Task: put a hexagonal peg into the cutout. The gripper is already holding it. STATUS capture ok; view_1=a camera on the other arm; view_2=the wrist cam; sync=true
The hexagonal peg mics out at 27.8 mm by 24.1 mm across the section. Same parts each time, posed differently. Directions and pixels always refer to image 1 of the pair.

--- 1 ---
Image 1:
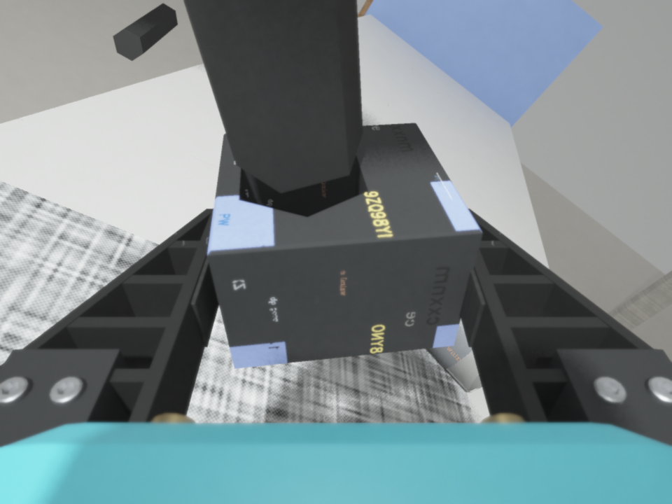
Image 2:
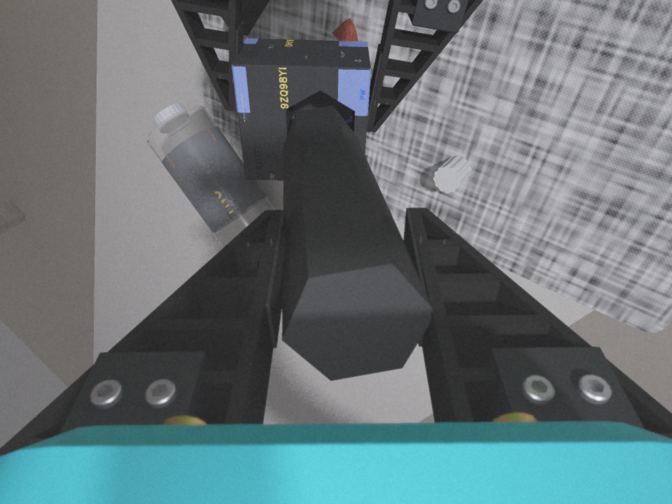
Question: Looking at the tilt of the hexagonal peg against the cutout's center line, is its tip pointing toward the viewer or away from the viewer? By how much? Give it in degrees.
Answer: 9° away
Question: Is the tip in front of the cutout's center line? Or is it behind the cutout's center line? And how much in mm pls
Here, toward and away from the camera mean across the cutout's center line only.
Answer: 2.0 mm behind
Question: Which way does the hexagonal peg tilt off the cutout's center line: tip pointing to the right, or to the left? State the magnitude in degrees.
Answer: 6° right
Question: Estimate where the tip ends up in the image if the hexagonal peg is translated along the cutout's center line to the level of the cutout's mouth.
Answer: x=301, y=171

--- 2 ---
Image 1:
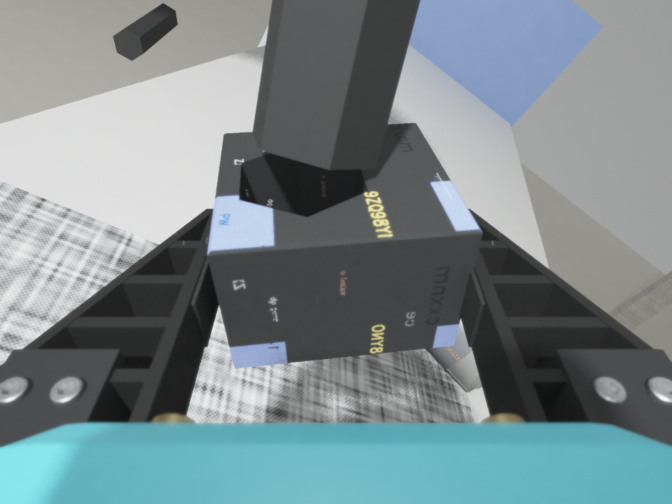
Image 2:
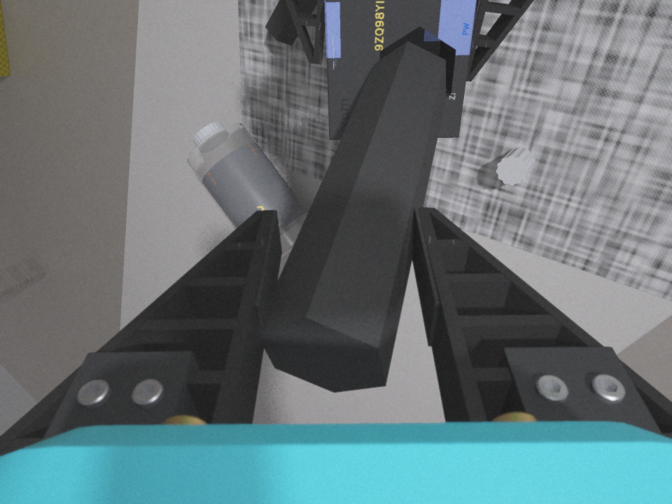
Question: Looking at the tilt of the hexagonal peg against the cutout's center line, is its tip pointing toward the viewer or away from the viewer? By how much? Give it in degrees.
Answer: 15° toward
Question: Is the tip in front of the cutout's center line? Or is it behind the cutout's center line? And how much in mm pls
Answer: 1.6 mm behind
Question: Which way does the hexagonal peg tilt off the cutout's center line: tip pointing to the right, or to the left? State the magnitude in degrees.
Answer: 14° left
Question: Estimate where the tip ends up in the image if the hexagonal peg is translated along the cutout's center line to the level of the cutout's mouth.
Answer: x=313, y=172

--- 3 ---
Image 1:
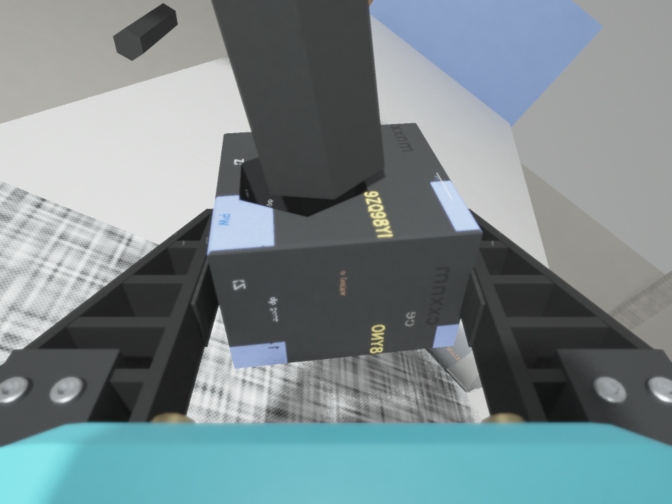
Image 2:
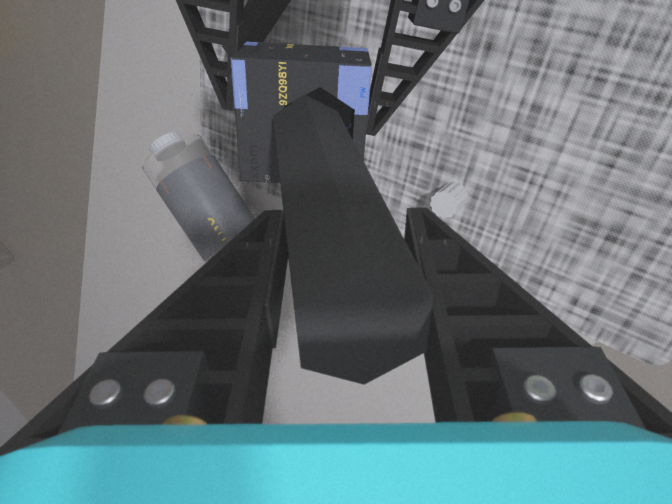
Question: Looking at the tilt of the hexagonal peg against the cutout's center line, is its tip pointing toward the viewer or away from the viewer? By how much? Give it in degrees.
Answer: 1° away
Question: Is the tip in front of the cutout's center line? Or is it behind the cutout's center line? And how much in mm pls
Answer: 1.4 mm behind
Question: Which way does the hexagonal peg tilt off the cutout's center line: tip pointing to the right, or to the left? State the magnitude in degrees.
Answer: 9° right
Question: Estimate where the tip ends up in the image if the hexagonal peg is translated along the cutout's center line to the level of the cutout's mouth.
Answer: x=322, y=172

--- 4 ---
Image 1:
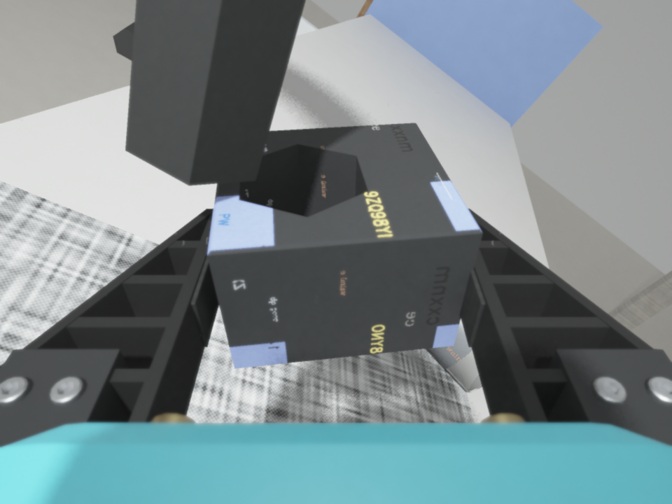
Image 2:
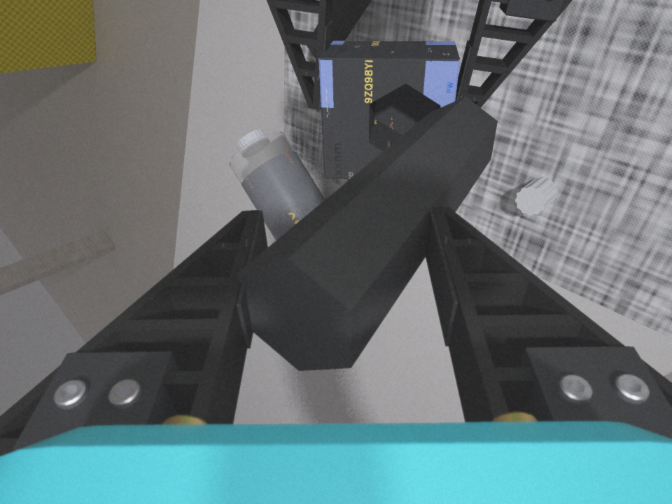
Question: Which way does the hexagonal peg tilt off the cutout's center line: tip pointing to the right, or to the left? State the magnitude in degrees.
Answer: 20° left
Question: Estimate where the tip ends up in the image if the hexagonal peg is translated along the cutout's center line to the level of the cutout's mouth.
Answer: x=203, y=180

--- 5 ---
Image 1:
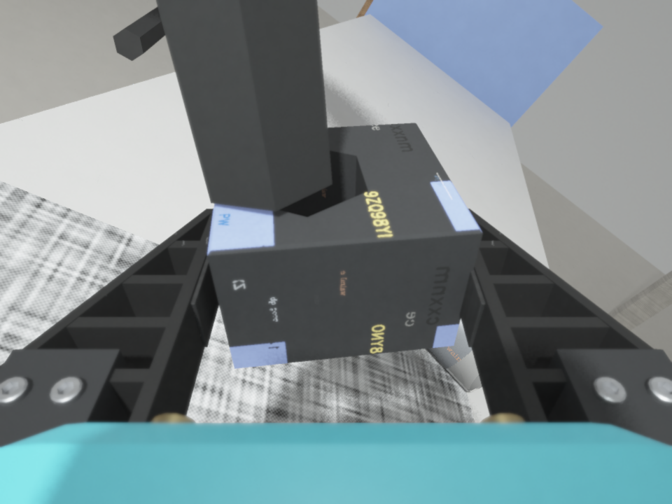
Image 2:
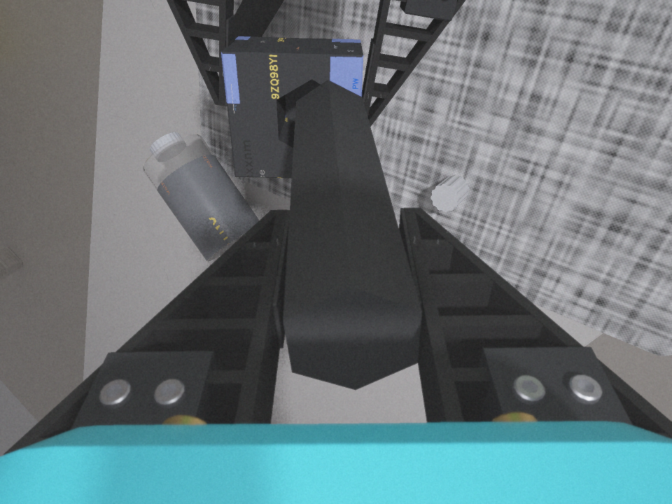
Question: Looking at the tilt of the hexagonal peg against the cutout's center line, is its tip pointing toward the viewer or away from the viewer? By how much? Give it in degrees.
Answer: 4° toward
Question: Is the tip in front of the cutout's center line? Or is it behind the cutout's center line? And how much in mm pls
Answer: 1.8 mm in front
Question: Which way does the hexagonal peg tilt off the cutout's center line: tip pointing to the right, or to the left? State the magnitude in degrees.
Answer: 3° right
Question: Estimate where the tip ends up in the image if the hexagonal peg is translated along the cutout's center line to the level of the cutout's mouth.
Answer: x=270, y=182
